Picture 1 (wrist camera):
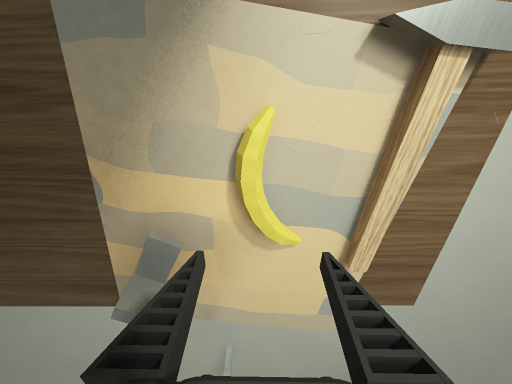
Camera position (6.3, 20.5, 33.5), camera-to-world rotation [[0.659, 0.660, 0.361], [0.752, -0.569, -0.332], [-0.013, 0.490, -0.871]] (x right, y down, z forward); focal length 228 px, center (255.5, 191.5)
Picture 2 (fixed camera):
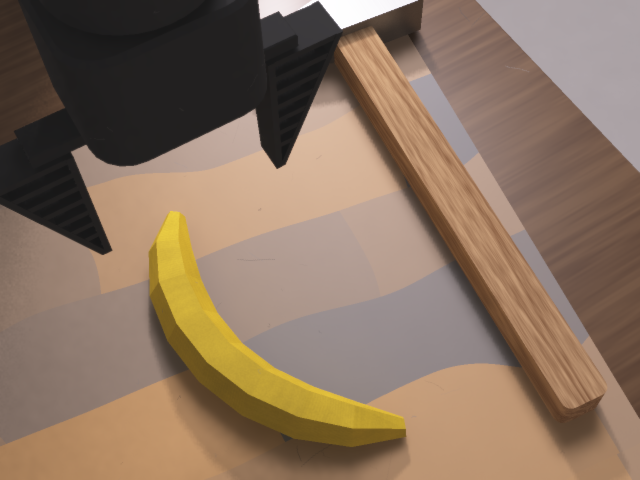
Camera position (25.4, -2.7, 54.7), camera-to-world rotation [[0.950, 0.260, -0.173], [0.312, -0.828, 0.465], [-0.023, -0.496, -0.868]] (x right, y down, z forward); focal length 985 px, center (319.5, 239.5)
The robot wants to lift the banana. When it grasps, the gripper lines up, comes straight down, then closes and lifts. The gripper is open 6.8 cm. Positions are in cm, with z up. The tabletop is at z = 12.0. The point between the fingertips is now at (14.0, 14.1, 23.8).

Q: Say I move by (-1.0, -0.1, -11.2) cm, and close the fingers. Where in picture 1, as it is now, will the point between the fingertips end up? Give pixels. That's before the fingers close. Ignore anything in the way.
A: (253, 170)

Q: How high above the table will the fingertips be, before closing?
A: 0.5 cm

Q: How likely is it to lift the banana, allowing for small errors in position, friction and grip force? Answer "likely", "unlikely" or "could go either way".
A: likely
